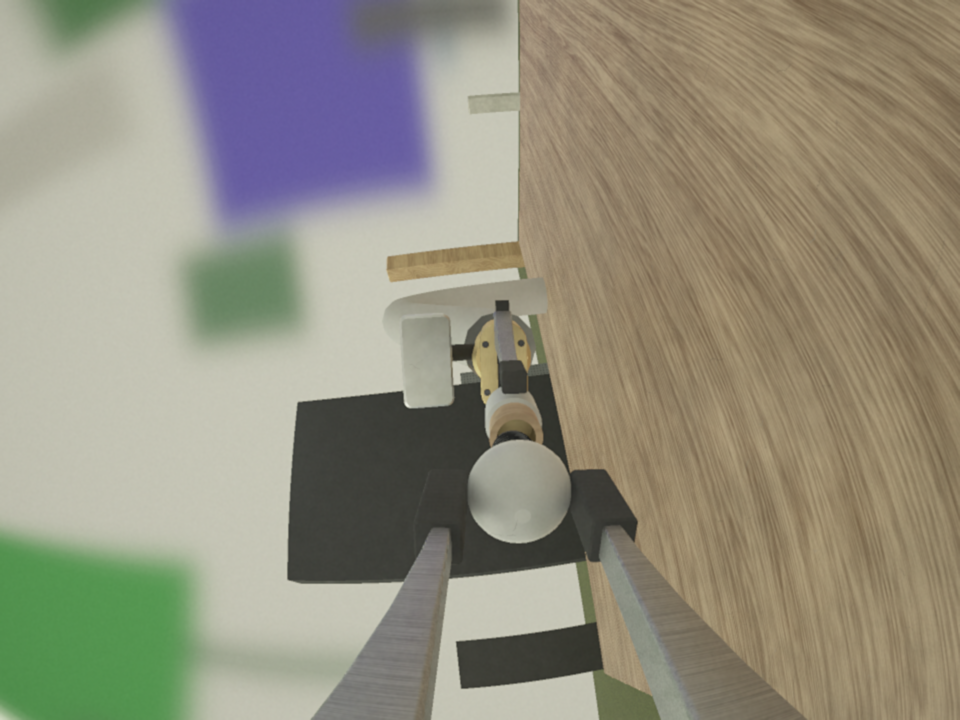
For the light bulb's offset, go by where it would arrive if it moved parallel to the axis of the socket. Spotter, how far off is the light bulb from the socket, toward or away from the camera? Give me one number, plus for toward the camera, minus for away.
+5.3 mm
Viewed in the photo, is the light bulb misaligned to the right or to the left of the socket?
Left
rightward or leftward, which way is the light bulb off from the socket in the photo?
leftward
